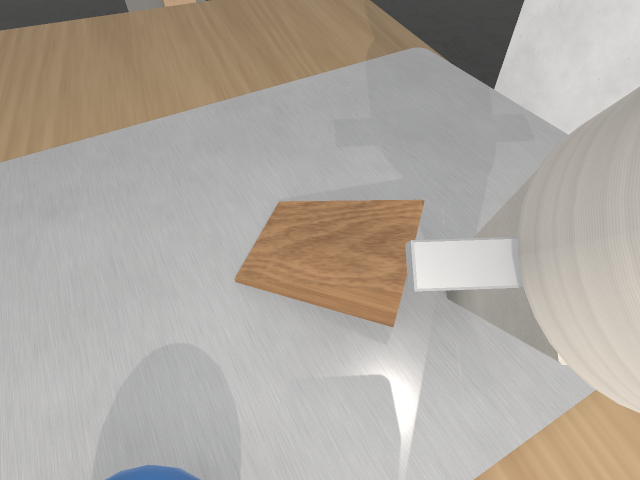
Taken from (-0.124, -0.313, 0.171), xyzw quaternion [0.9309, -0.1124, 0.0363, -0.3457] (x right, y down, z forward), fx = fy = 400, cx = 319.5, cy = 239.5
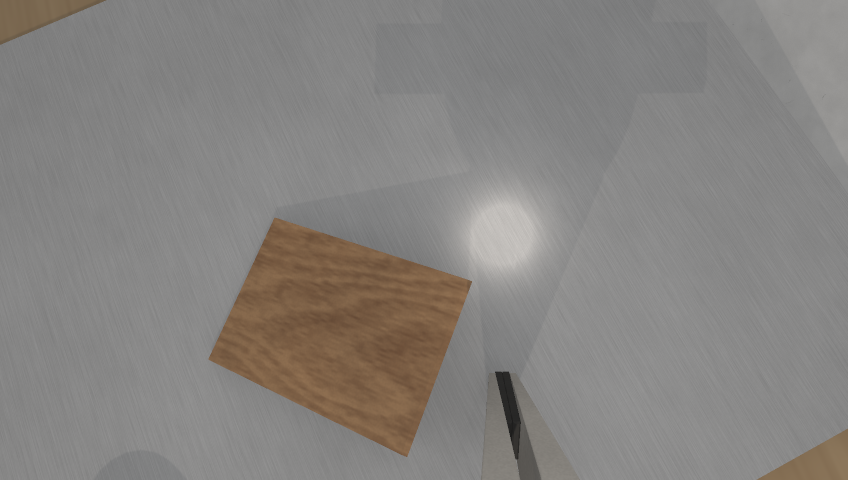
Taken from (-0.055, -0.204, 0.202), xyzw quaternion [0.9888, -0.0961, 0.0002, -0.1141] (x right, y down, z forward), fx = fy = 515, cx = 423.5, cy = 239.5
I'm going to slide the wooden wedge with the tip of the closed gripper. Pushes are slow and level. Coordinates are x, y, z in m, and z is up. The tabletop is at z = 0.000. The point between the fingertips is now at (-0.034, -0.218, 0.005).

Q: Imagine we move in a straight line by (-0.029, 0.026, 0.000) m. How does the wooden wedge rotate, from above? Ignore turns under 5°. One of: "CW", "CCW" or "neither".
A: CCW

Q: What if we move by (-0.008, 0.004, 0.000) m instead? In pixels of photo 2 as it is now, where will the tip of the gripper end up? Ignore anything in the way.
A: (477, 379)
